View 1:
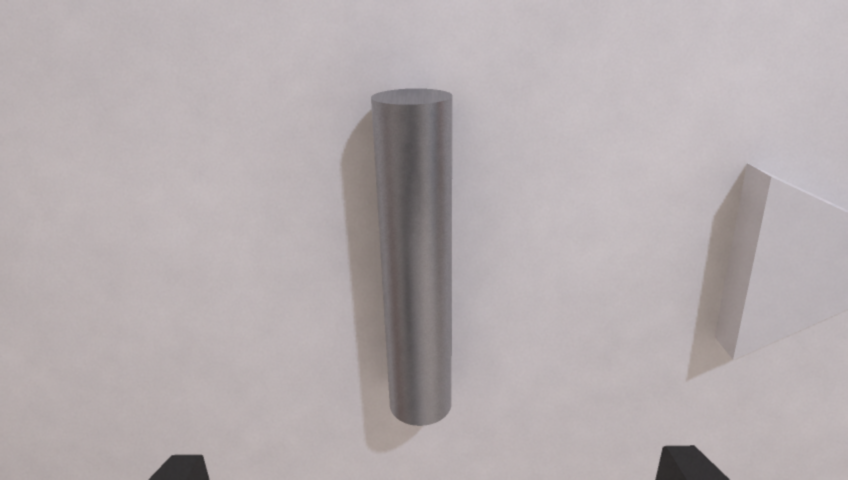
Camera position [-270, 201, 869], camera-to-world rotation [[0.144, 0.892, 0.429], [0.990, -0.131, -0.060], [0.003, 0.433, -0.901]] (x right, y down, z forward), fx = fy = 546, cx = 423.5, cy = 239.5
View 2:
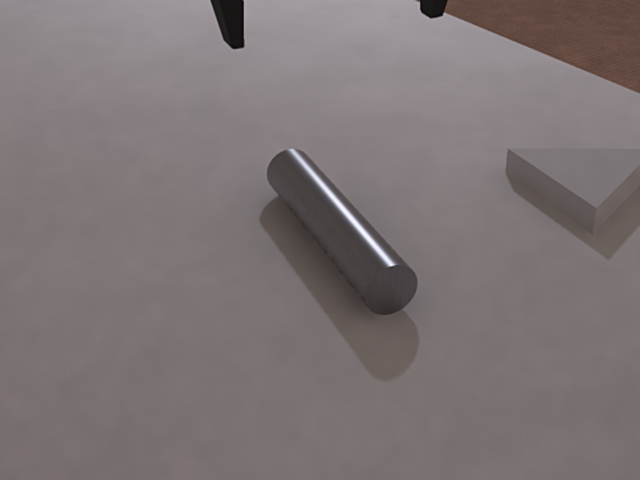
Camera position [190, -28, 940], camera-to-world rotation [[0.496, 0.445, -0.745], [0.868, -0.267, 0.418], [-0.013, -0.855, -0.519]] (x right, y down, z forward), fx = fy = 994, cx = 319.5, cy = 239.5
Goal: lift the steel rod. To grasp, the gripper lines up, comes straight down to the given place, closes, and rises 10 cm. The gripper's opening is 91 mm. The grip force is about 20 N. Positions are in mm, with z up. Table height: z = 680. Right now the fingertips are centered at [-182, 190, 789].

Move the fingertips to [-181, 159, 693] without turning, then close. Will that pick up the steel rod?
Yes.

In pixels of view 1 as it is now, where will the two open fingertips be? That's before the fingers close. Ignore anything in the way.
[217, 267] and [466, 262]
